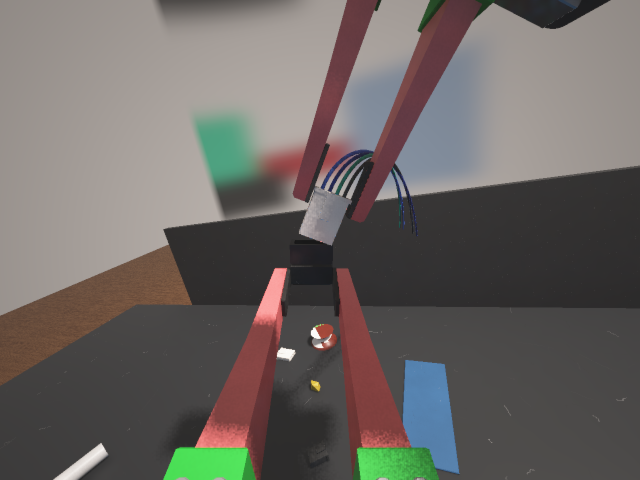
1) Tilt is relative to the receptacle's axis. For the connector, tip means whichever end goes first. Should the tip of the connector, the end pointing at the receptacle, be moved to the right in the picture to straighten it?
Yes

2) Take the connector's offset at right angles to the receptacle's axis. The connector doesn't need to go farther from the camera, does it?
Yes, it does.

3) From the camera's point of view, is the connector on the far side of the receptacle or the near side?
The near side

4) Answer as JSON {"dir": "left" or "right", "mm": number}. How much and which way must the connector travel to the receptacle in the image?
{"dir": "left", "mm": 2.2}

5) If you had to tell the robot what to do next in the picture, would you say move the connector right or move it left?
I'd say move it left.

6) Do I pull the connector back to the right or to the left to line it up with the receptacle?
left
